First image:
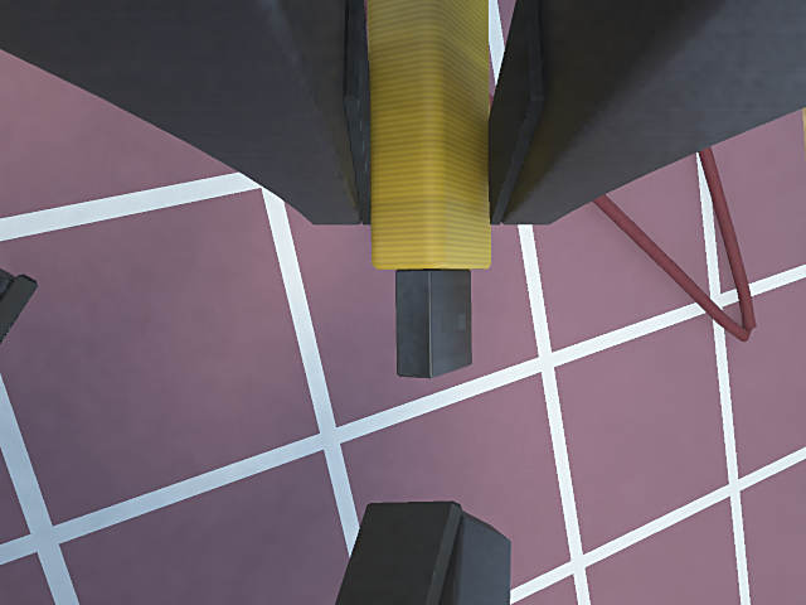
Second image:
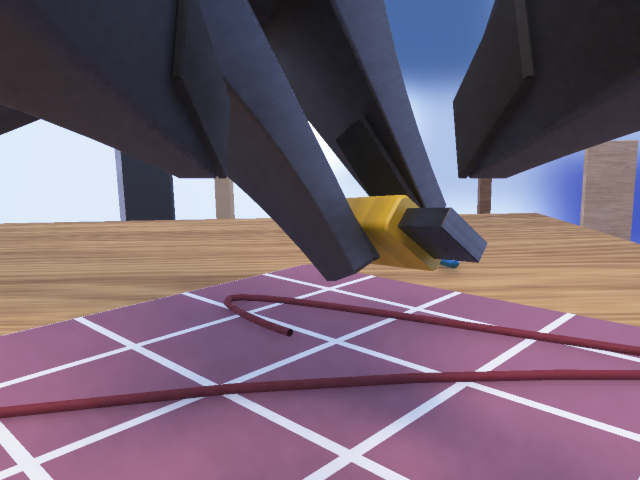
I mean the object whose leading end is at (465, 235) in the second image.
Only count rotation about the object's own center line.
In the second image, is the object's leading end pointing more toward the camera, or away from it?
Toward

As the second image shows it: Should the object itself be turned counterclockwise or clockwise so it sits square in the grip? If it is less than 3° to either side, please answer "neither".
Clockwise

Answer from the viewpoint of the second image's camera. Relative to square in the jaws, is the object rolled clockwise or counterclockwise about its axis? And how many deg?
27.4° counterclockwise

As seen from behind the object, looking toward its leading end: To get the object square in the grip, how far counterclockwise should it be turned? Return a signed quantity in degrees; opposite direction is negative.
27.4
